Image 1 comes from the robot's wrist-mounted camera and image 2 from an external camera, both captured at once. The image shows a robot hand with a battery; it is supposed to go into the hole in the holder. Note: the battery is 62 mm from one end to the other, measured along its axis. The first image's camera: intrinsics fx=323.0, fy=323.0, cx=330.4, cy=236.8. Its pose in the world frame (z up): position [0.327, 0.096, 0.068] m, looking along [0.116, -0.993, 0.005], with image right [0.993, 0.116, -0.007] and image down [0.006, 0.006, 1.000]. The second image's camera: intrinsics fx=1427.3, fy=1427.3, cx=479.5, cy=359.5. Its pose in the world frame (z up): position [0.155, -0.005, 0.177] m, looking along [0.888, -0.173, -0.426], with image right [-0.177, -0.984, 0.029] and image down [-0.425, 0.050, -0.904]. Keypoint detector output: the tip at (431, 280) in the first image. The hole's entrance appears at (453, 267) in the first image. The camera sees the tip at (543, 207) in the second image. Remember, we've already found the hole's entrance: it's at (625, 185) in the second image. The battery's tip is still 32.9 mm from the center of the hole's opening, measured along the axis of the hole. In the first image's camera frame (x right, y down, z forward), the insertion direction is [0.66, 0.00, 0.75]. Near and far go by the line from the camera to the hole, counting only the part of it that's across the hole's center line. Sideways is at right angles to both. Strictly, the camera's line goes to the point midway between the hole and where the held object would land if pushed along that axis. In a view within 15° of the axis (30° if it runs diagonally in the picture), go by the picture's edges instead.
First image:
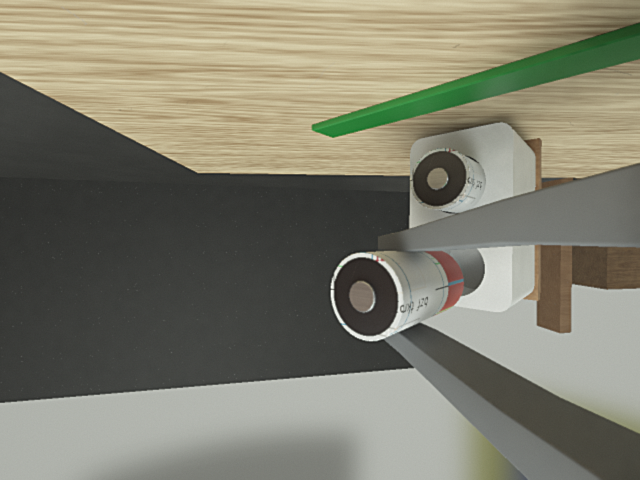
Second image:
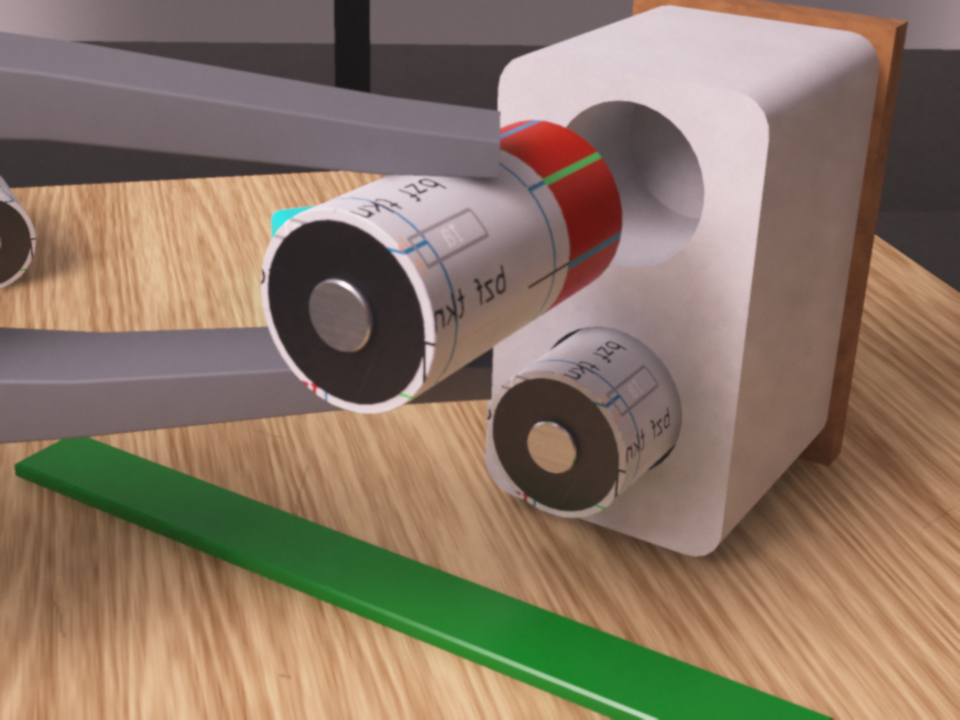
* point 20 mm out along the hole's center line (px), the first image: (440, 269)
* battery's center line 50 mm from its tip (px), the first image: (379, 292)
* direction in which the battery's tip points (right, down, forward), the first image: [0.66, 0.00, 0.75]
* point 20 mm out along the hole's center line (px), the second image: (578, 211)
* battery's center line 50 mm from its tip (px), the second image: (385, 291)
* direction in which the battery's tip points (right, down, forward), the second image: [0.53, -0.35, 0.77]
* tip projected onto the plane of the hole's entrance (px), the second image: (624, 164)
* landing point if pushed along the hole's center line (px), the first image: (454, 274)
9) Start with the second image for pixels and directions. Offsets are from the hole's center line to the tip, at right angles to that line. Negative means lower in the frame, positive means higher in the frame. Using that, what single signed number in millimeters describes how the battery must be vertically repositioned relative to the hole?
-3.8 mm
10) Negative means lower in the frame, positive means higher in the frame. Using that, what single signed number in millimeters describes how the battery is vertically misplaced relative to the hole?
+3.8 mm
